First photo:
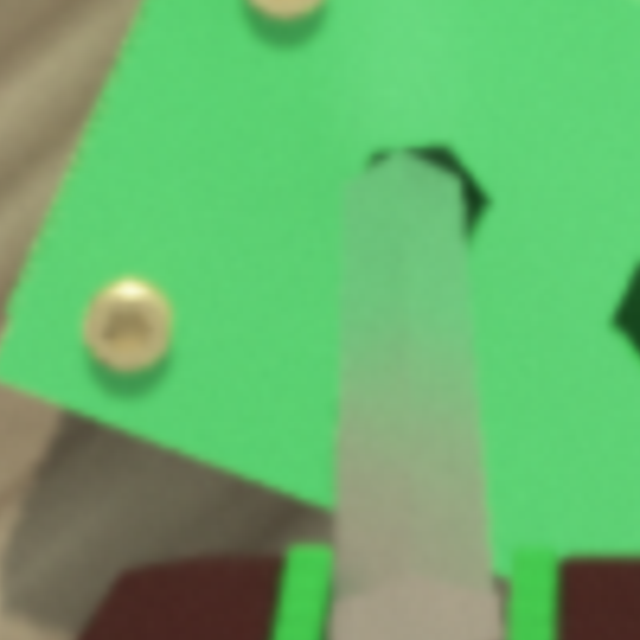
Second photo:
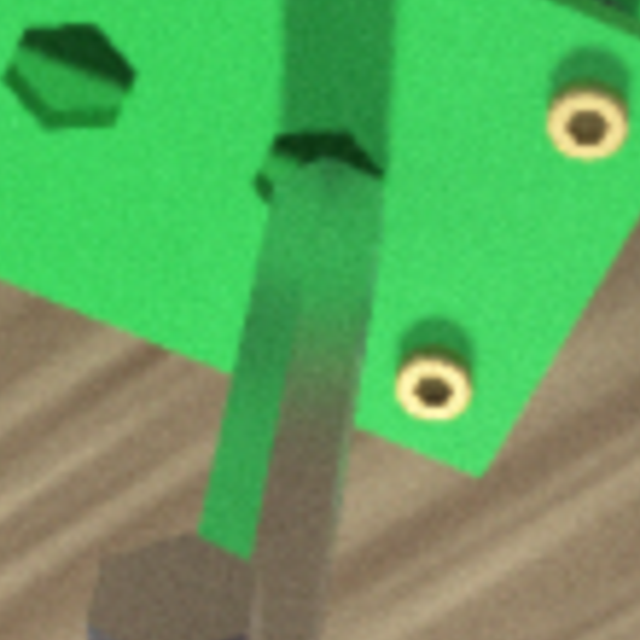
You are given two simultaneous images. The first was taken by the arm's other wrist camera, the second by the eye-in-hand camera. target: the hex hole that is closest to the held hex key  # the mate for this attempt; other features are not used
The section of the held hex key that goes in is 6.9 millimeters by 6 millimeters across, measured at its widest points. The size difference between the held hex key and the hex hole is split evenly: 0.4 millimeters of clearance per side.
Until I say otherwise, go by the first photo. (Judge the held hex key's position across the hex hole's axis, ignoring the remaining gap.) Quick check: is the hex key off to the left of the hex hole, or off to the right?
It's off to the left.
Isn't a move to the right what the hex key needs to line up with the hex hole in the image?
Yes
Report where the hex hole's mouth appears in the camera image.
(417, 210)
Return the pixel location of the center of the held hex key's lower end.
(402, 211)
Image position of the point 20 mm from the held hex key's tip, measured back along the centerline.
(407, 369)
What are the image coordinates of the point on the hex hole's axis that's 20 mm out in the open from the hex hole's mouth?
(423, 366)
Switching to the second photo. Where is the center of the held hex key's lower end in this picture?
(330, 203)
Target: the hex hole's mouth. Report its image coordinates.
(319, 182)
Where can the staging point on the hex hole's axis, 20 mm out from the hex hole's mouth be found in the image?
(274, 413)
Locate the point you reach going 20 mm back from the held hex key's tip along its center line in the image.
(286, 437)
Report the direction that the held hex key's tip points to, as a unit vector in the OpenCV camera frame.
[0.08, -0.44, 0.89]
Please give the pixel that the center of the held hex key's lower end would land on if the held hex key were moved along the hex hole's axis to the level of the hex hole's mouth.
(333, 189)
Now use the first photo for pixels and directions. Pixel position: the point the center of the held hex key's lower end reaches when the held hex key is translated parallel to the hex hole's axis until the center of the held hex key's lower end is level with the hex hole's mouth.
(402, 202)
